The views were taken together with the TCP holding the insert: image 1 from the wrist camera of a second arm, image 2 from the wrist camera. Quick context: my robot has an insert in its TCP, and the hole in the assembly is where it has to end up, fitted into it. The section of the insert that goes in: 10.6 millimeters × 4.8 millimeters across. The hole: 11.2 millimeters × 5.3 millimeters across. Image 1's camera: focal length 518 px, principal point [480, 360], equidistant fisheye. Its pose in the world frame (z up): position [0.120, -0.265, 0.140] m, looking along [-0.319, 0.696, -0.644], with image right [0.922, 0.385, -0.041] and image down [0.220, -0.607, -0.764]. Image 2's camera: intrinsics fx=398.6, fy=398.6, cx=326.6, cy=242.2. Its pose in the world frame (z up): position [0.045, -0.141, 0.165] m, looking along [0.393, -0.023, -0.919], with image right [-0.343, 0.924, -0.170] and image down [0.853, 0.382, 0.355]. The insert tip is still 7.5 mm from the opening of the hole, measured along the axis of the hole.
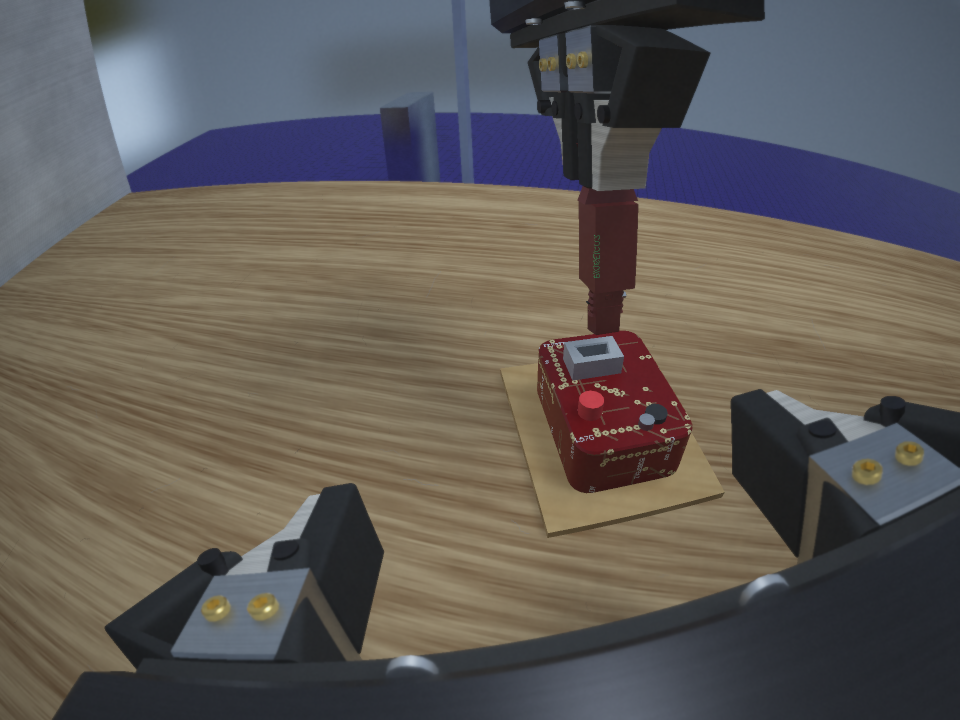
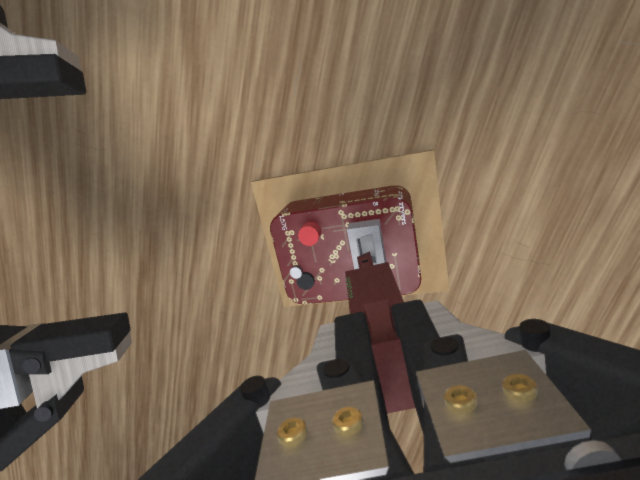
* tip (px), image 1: [604, 330]
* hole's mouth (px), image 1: [594, 349]
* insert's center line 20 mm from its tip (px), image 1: [606, 273]
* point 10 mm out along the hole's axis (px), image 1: [597, 325]
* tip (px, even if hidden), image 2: [365, 266]
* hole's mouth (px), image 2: [366, 250]
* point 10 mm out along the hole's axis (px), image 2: [364, 261]
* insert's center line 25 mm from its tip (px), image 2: [374, 298]
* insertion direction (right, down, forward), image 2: [0.17, -0.36, 0.92]
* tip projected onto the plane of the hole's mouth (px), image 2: [367, 257]
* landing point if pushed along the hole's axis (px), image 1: [602, 348]
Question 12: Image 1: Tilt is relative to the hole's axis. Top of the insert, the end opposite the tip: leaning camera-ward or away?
Away
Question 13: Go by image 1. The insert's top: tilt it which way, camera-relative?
Toward the camera.
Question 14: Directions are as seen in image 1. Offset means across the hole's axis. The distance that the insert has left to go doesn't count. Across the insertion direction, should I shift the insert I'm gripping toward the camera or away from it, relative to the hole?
I should shift it toward the camera.
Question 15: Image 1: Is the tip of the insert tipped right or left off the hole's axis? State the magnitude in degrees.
4 degrees right
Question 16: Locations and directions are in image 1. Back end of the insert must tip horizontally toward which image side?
Right
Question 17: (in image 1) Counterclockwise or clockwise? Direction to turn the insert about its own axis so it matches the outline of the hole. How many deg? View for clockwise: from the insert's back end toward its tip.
2 degrees clockwise
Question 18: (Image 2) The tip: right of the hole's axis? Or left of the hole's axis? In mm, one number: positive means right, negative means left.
+1
